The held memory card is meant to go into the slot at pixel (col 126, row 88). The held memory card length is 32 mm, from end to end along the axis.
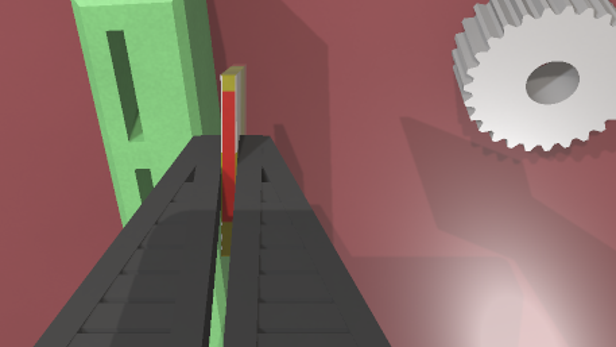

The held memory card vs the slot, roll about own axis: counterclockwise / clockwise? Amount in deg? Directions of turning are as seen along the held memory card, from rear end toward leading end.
Clockwise, 3.3°

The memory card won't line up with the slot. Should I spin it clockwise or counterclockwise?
Spin it 3.3° counterclockwise.

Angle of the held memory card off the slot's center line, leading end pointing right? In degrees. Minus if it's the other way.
5.9

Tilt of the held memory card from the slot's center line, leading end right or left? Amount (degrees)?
Right, 5.9°

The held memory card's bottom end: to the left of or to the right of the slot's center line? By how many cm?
Right, 2.11 cm

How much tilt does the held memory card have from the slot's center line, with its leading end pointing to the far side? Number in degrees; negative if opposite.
30.8

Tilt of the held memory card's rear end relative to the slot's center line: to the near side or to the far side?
Near side

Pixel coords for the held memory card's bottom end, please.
[240, 134]

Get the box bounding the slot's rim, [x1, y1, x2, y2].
[105, 29, 144, 142]

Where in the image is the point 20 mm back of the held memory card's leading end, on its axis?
[234, 152]

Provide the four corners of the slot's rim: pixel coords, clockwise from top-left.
[105, 30], [123, 29], [144, 141], [128, 142]

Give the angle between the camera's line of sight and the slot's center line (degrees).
36.9°

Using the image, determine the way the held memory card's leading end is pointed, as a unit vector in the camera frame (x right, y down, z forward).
[0.00, -0.04, 1.00]

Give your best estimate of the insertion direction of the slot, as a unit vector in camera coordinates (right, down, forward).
[0.00, -0.56, 0.83]

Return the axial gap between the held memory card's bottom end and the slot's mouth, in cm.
1.21 cm

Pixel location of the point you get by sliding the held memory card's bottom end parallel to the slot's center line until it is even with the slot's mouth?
[243, 92]

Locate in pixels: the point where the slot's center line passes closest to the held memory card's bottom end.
[115, 130]
